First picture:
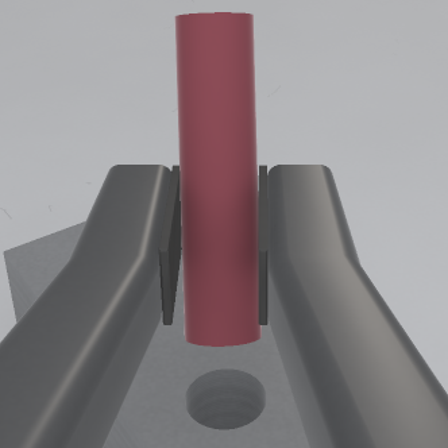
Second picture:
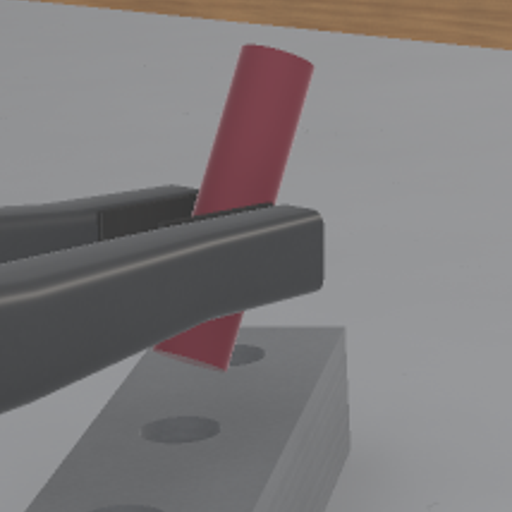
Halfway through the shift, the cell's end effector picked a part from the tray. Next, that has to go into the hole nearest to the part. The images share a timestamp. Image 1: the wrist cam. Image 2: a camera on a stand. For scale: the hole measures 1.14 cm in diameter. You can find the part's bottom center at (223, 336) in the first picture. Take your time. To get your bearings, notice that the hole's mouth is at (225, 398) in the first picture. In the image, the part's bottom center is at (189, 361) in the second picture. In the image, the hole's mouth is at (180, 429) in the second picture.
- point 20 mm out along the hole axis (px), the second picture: (171, 287)
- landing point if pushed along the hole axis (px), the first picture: (225, 384)
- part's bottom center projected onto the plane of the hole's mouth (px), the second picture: (193, 424)
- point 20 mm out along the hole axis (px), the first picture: (221, 286)
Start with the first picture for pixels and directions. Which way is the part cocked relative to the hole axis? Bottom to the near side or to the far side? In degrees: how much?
29° to the near side
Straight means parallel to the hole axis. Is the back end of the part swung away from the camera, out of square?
Yes
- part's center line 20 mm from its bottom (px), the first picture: (219, 190)
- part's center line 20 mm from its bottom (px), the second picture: (230, 220)
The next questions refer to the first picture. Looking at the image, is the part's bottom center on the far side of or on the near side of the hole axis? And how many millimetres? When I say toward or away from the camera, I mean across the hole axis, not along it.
2.6 mm to the far side
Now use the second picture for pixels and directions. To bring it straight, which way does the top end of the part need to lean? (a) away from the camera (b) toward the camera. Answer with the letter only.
b
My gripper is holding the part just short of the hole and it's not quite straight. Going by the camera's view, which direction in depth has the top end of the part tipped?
Away from the camera
